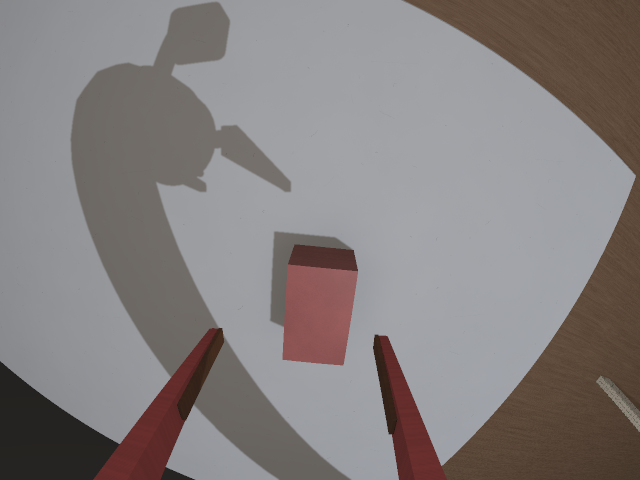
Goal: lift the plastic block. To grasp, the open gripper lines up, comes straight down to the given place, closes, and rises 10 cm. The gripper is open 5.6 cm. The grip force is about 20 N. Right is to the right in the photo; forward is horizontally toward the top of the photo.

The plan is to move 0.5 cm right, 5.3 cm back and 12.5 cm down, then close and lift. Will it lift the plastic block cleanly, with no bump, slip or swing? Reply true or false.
true
